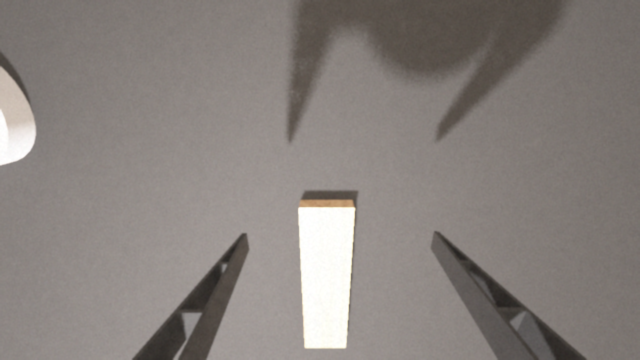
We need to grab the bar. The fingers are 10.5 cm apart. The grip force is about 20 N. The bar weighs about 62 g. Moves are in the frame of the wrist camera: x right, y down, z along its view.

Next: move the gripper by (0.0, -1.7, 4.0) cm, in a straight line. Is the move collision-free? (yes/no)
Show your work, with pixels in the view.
Path of the gripper's tip: (339, 240) to (335, 203)
Height above the table: 6.6 cm to 2.2 cm
Nothing is in the way.
Answer: yes
